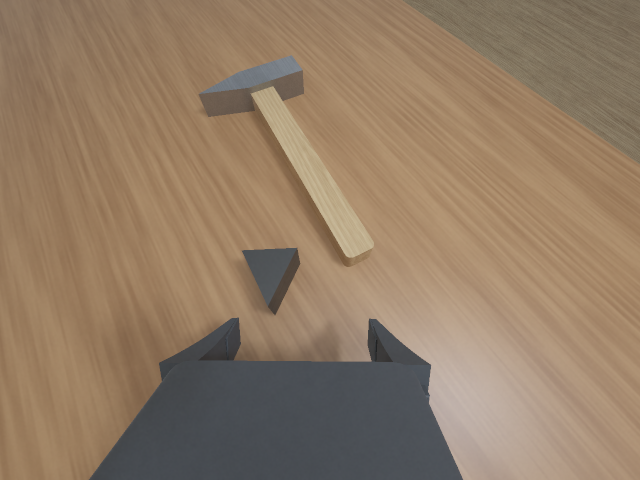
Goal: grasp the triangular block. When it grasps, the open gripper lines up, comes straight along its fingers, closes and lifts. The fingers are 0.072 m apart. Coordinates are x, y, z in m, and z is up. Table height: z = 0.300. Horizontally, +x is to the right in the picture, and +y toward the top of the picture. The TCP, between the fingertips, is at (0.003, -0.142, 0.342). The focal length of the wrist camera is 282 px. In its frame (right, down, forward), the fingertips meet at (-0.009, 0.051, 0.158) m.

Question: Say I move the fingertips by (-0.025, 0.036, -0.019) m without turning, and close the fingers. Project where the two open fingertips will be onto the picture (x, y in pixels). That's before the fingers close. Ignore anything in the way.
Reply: (217, 279) and (323, 279)

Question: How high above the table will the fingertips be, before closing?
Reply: 0.023 m

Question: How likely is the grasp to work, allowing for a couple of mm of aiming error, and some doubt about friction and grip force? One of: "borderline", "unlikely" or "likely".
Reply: likely

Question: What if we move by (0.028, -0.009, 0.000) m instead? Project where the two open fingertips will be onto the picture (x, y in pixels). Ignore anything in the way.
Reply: (289, 347) and (420, 348)

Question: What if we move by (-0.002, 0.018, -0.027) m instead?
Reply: (250, 308) and (357, 309)

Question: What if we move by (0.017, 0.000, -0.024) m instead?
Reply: (276, 336) and (388, 336)
